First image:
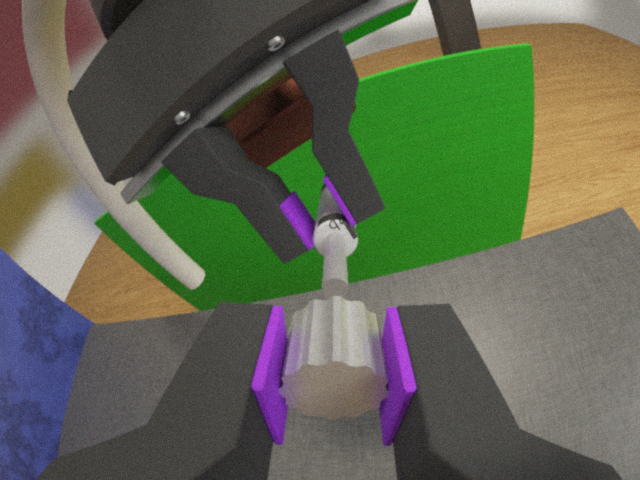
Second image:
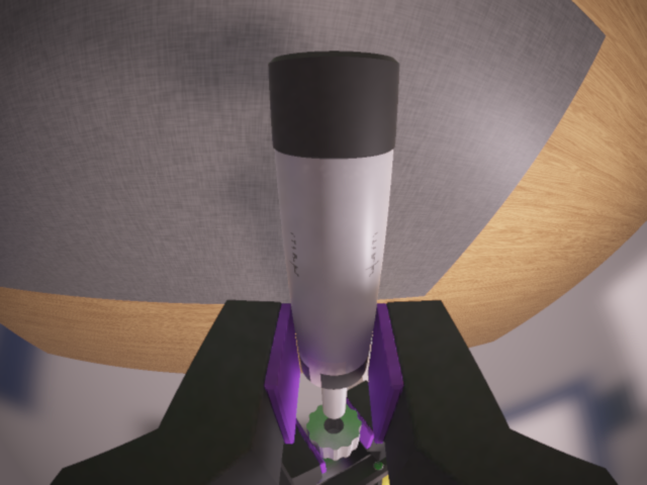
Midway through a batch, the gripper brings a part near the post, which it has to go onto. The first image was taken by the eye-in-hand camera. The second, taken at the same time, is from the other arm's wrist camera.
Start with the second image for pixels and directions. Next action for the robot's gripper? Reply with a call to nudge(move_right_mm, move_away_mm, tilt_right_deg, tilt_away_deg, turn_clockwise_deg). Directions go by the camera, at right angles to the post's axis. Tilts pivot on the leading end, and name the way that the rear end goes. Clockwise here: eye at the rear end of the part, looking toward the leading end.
nudge(0.0, -0.1, 0, 0, 0)
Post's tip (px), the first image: [335, 289]
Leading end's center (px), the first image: [334, 331]
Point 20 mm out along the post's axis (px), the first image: [334, 356]
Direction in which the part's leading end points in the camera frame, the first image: [0.02, -0.44, 0.90]
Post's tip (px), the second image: [333, 408]
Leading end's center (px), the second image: [333, 425]
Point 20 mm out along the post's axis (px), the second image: [333, 431]
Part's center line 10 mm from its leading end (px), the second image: [333, 434]
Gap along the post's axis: 13.7 mm
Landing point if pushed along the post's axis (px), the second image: [333, 408]
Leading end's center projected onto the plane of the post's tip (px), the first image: [335, 289]
